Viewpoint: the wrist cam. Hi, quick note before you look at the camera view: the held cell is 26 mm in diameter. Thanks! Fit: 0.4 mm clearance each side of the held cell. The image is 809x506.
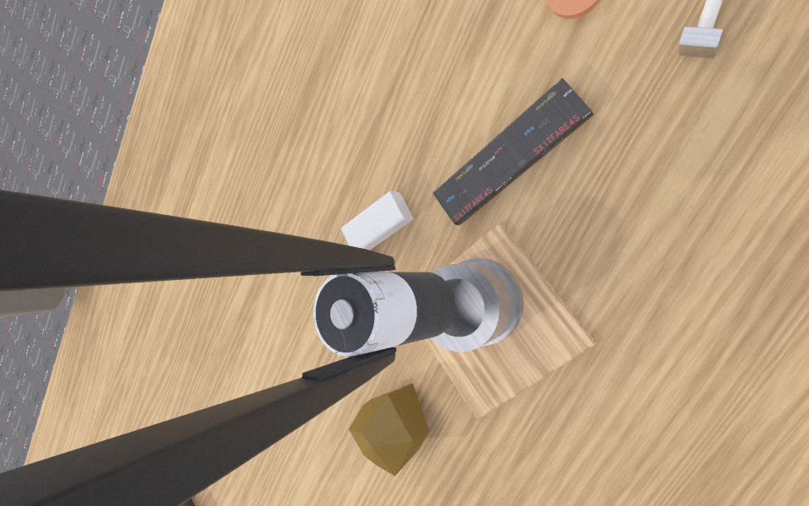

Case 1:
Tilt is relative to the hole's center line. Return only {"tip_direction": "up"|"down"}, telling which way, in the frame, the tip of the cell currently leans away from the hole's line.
{"tip_direction": "down"}
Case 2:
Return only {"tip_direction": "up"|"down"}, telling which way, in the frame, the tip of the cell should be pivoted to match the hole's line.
{"tip_direction": "up"}
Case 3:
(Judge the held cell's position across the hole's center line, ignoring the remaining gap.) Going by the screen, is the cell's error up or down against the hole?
The error is up on the screen.
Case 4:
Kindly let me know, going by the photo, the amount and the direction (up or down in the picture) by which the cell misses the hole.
Up, 4.4 mm
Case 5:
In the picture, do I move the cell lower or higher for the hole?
Move it lower in the picture.
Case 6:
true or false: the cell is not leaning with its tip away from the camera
true
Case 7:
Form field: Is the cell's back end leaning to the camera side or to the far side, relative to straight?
The back end leans 3° to the far side.
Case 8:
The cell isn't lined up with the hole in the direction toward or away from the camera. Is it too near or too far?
Too near
